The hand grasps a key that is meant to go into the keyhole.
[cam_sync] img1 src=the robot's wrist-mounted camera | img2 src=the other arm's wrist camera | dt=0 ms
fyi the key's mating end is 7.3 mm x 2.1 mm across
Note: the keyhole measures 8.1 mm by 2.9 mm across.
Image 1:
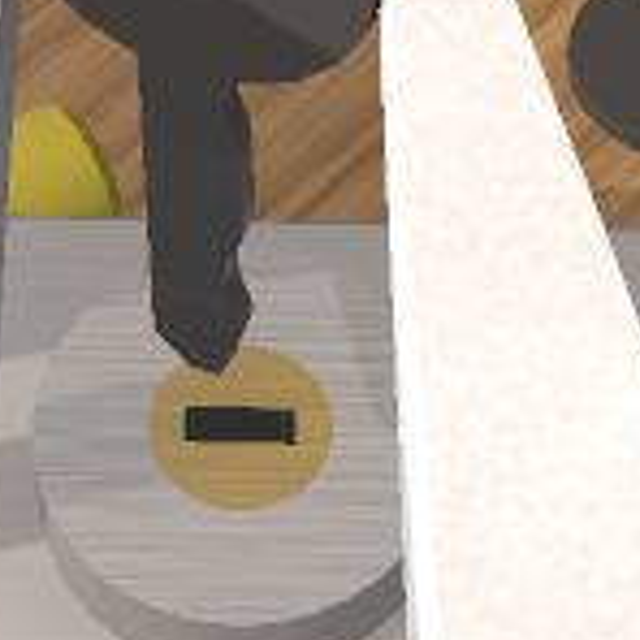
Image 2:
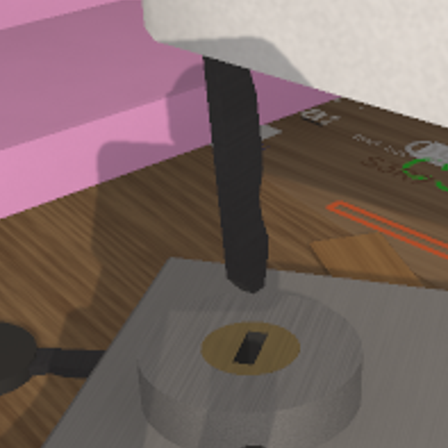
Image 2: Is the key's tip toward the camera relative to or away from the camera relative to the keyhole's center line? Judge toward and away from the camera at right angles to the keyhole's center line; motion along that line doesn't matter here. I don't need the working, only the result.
toward
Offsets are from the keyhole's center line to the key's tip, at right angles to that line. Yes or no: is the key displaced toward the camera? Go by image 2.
Yes
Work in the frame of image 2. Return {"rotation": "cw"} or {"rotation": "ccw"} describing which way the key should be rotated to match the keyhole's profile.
{"rotation": "ccw"}
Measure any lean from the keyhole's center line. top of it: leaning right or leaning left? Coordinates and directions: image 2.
left
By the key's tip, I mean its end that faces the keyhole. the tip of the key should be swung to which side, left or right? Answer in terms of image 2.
left
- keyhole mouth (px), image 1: x=240, y=425
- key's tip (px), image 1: x=209, y=359
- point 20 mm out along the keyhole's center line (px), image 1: x=238, y=265
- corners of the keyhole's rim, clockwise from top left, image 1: x=185, y=405, x=297, y=408, x=296, y=444, x=183, y=442
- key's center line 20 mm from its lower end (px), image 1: x=203, y=172
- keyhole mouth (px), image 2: x=250, y=347
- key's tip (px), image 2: x=252, y=288
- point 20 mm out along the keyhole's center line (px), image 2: x=245, y=212
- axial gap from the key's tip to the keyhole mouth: 10.5 mm
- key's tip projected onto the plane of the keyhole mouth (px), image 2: x=255, y=356
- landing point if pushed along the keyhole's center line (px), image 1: x=212, y=438
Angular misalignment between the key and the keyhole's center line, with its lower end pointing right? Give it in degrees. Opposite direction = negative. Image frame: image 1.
0
